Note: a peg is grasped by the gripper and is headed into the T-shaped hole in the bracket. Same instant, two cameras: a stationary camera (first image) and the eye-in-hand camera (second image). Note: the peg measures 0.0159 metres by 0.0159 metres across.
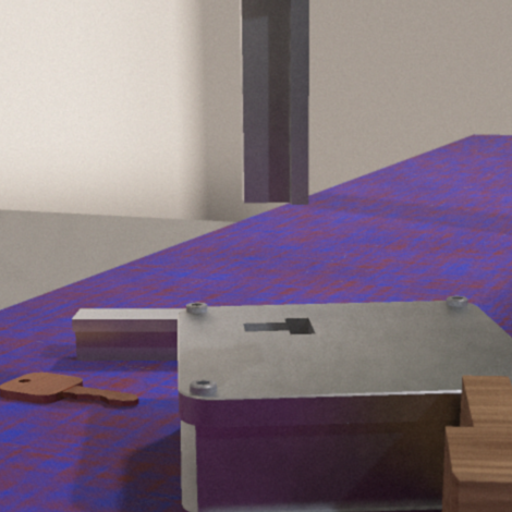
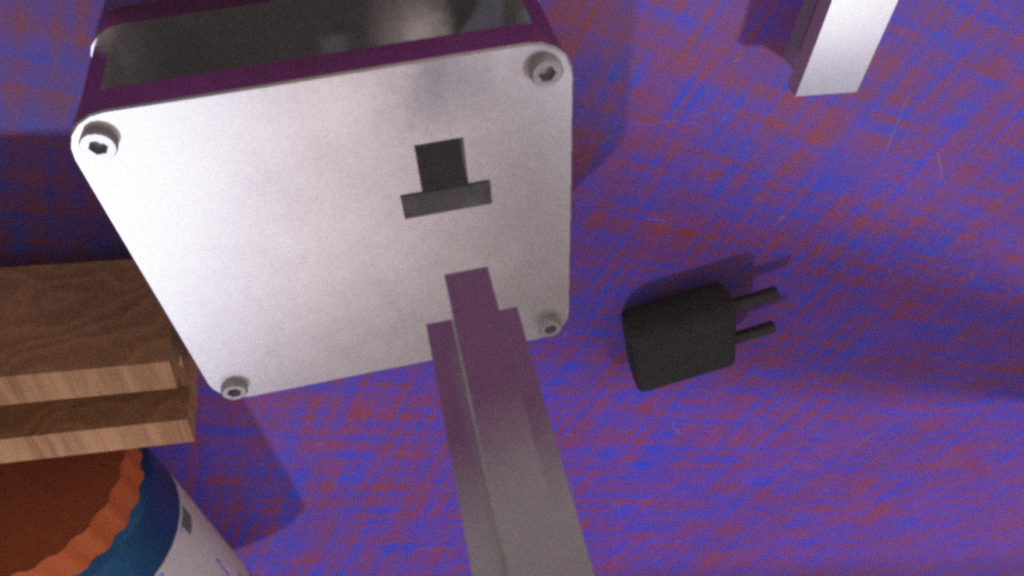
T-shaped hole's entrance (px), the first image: (278, 326)
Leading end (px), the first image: (274, 200)
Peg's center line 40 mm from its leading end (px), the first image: (273, 36)
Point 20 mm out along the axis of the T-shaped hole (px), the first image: (277, 251)
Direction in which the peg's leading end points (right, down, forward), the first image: [0.01, 0.95, 0.31]
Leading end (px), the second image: (470, 302)
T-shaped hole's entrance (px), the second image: (443, 177)
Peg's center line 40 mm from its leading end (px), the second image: (522, 522)
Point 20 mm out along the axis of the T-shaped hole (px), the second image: (461, 249)
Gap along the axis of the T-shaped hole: 33 mm
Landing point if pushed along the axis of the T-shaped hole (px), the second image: (439, 175)
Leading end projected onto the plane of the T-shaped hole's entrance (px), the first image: (275, 327)
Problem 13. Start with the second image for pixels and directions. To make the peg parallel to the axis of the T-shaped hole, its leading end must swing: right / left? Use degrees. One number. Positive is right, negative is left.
0
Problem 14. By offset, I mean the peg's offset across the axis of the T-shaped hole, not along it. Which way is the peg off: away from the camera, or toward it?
toward
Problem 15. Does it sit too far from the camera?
No.
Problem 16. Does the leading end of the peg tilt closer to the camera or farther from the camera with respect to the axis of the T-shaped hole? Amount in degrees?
0°
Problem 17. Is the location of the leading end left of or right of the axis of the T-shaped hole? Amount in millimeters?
Left, 1 mm
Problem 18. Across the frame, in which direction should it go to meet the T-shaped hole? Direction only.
right
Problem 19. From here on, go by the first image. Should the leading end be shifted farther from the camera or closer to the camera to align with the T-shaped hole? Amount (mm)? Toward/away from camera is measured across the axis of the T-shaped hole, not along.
Farther, 1 mm
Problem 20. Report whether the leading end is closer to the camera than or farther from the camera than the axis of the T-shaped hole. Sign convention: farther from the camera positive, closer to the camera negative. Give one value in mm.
-1
